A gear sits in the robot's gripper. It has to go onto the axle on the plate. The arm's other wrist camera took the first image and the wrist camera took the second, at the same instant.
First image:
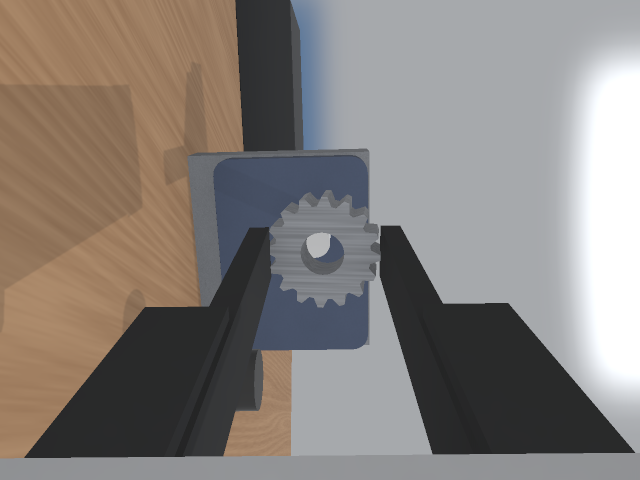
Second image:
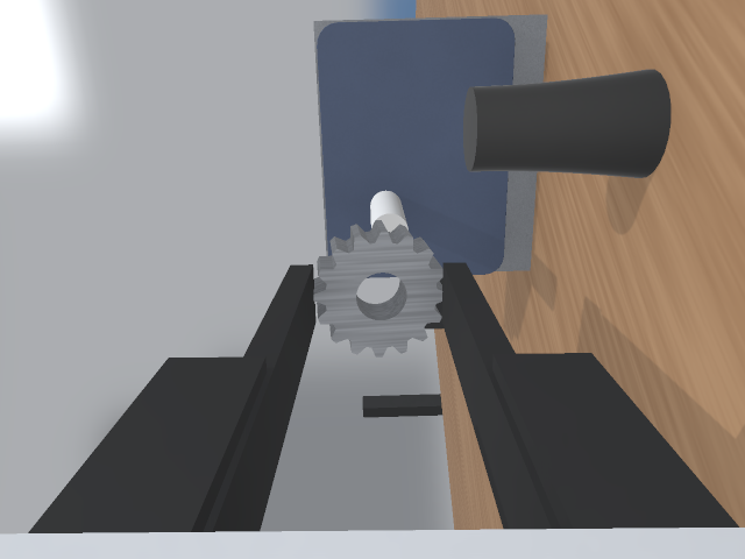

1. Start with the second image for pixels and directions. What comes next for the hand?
Tilt the gear's tail end 6 degrees to the left, pivoting on its leading end. Move the gear 5.9 mm to the right and 7.2 mm nearer to the camera. Then guide it straight on.
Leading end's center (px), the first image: x=326, y=243
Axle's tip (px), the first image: x=314, y=242
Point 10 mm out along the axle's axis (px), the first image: x=313, y=249
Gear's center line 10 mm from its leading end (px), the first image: x=323, y=251
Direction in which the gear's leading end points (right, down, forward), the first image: [0.13, -0.26, 0.96]
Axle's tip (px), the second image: x=389, y=231
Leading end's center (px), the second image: x=376, y=281
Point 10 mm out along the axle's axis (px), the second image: x=391, y=239
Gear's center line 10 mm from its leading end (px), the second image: x=380, y=293
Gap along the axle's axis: 28.6 mm
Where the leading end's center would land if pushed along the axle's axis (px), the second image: x=374, y=253
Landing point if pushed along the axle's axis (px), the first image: x=327, y=224

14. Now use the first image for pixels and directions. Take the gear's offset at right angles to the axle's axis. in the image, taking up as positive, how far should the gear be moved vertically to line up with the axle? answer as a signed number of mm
-7.7 mm

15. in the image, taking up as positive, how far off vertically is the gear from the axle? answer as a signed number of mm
+7.7 mm
